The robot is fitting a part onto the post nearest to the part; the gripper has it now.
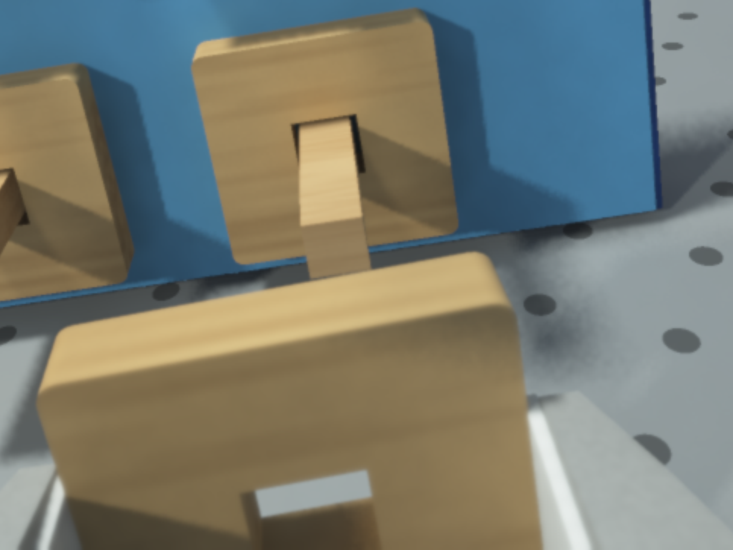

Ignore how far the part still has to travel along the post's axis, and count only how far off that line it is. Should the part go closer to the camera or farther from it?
Farther

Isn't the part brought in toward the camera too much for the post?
Yes

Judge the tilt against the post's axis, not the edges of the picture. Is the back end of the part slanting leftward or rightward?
It slants rightward.

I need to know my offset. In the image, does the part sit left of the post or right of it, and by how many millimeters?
Left of it, 5 mm
